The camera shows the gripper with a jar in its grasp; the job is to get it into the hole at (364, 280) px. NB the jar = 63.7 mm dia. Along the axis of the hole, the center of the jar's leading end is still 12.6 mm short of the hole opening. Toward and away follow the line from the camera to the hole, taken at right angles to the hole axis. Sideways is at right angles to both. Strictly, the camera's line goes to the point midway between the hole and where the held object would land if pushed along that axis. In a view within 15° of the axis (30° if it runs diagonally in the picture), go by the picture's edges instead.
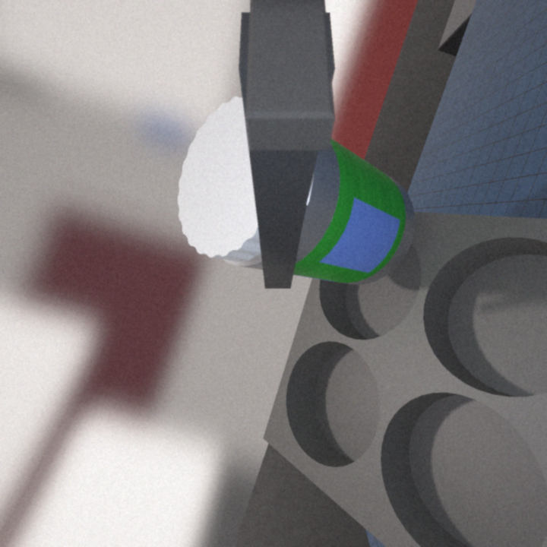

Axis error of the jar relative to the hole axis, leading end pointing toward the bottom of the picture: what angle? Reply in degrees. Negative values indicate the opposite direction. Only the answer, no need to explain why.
-5
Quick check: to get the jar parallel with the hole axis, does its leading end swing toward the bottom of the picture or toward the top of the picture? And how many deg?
Down, 5°
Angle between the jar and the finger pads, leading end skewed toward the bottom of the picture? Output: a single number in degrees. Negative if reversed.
-10
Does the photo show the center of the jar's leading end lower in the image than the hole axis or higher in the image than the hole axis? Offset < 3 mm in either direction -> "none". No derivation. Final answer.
Higher
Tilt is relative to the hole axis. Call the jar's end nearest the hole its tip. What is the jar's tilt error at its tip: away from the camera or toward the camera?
The tip is off by 8° away from the camera.
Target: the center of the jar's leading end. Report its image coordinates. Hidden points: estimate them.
(361, 229)
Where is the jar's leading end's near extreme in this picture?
(407, 247)
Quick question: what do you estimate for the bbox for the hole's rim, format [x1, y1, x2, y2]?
[319, 224, 420, 339]
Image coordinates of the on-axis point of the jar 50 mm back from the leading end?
(308, 209)
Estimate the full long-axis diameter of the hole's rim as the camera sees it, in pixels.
118 px
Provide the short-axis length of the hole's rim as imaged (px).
97 px
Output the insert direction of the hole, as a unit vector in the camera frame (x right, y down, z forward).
[0.73, 0.24, 0.64]
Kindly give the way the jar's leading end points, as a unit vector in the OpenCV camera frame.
[0.68, 0.11, 0.72]
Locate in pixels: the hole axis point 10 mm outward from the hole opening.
(354, 276)
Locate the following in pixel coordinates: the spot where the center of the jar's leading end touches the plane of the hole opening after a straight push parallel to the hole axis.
(373, 236)
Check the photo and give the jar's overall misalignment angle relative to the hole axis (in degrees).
9°
